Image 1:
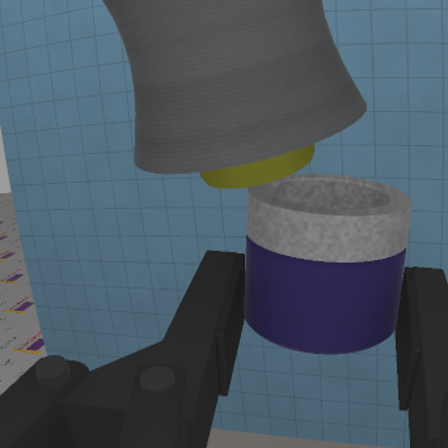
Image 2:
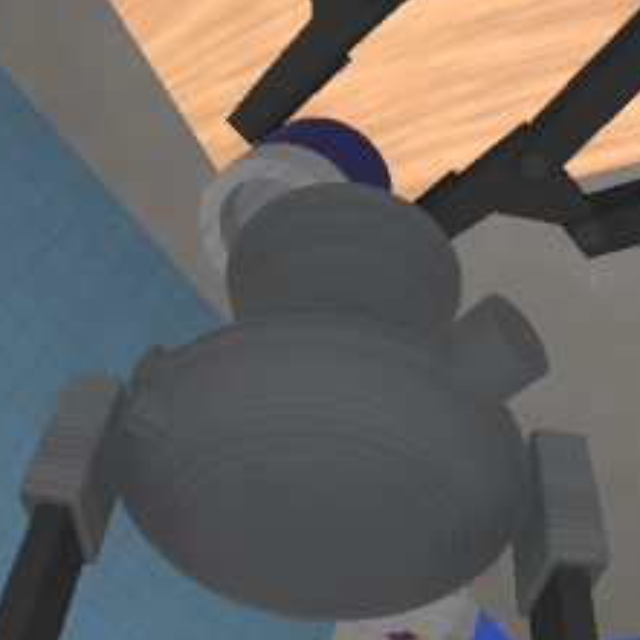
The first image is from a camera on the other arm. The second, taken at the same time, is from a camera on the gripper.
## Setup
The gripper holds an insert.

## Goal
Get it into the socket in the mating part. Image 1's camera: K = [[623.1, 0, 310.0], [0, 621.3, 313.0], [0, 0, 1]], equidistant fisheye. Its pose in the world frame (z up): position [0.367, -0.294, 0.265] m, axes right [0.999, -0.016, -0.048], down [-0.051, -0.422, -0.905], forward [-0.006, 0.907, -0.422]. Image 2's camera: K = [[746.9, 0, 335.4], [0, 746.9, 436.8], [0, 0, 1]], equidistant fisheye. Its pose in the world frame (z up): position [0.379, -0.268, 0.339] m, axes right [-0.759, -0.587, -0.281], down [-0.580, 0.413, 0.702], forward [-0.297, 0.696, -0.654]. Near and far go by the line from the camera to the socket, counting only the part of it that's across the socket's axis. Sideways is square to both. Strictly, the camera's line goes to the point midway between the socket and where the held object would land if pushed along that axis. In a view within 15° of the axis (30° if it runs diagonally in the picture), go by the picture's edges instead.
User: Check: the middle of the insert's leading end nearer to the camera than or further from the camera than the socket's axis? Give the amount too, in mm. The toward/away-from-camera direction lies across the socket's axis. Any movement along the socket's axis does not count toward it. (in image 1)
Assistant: Nearer, 10.2 mm
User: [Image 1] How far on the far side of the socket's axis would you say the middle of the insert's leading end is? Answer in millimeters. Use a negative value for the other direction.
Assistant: -10.2
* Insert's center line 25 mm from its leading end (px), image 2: (332, 370)
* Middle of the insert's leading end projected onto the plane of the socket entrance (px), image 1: (256, 204)
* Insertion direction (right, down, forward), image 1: [-0.07, 0.90, 0.43]
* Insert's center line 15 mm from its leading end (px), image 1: (234, 70)
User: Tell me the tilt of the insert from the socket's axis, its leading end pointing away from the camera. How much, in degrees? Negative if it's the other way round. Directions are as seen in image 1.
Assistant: 8
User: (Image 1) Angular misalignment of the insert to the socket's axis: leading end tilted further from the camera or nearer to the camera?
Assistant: Further
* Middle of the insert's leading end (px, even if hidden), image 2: (345, 265)
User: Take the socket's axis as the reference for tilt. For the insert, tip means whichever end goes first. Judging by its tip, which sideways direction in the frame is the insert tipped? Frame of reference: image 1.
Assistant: Right
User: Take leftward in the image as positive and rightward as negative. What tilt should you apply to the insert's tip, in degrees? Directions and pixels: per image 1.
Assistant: 15°
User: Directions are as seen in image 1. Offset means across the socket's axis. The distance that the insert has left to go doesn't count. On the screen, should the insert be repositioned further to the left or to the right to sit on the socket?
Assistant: It should be repositioned further to the right.
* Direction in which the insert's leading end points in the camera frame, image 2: [0.08, -0.71, 0.70]
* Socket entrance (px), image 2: (271, 235)
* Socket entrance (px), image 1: (330, 192)
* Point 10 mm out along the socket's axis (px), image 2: (244, 262)
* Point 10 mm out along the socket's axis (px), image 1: (334, 133)
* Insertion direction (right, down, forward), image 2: [0.36, -0.63, 0.69]
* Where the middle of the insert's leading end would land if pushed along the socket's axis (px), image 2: (359, 248)
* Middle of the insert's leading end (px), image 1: (258, 165)
